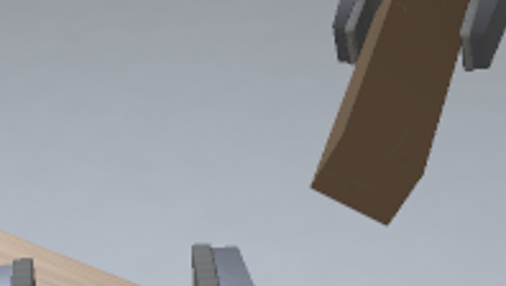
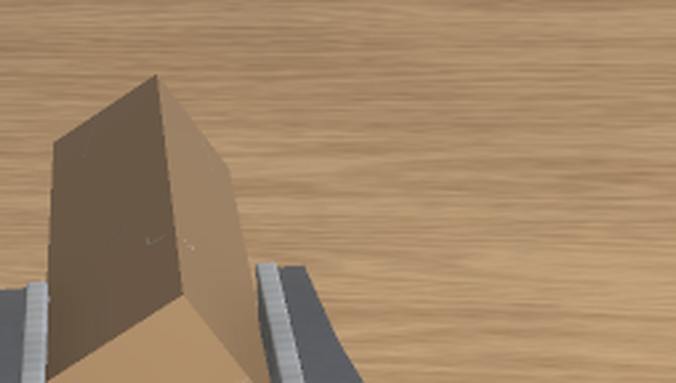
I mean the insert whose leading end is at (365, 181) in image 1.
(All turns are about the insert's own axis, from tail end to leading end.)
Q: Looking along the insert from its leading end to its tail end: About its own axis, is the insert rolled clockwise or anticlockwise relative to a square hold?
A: Clockwise
